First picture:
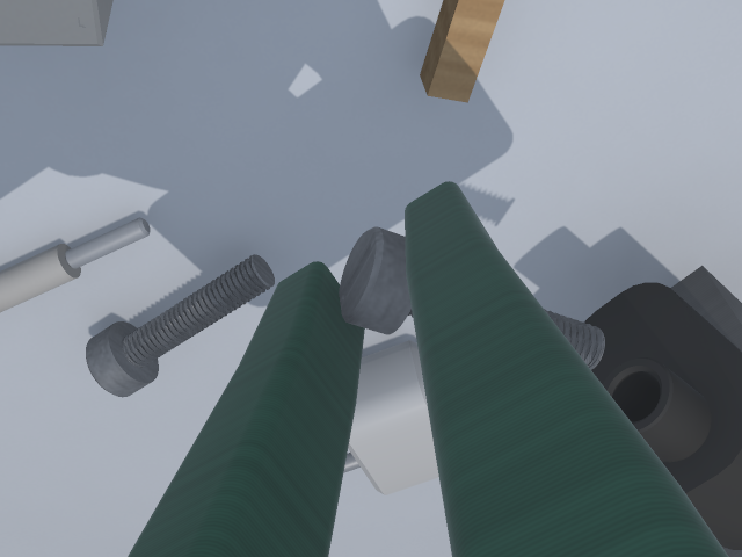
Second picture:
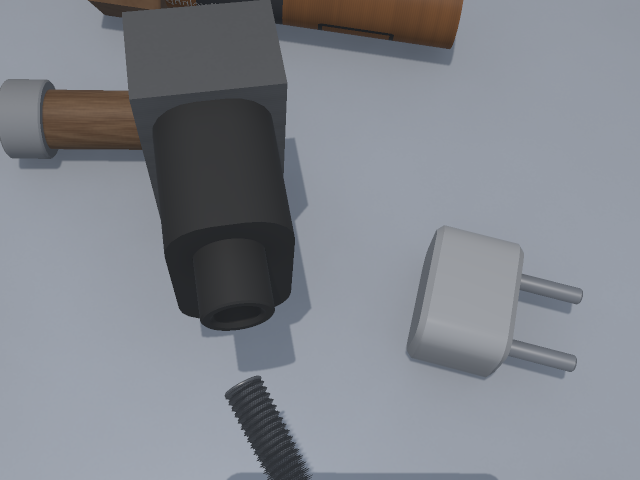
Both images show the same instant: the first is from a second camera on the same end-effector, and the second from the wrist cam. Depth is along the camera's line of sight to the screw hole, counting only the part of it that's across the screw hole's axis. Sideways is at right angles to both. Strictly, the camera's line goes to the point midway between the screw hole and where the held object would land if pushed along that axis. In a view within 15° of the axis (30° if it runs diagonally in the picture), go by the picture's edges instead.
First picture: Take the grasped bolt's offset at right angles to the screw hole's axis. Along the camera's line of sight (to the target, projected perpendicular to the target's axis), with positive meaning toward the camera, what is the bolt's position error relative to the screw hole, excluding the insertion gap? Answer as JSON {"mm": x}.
{"mm": -2}

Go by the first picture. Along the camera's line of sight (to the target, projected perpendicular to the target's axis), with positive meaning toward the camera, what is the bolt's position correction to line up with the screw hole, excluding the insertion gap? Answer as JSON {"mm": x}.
{"mm": 2}

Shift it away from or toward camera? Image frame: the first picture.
Toward

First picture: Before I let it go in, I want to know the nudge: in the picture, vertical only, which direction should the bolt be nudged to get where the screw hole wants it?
Down

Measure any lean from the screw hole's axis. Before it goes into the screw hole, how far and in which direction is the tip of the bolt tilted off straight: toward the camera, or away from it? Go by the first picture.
12° toward the camera

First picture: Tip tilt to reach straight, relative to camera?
12° away from the camera.

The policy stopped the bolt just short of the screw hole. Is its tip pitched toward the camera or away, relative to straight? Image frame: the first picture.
Its tip is pitched toward the camera.

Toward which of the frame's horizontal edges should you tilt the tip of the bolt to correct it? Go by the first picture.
Toward the bottom edge

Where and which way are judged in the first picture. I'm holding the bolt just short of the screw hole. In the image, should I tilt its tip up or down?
Down

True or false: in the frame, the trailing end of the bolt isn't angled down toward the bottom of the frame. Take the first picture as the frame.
False
